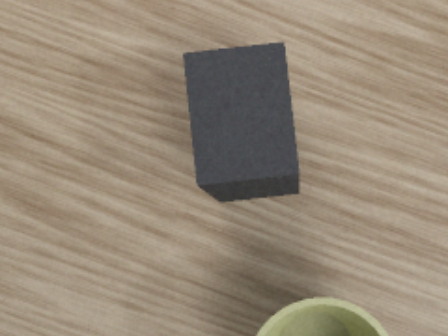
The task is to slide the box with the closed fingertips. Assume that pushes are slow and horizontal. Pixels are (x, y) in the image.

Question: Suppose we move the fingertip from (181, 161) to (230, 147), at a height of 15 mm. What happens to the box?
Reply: It slides along with almost no turn.

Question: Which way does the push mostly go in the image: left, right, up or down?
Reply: right
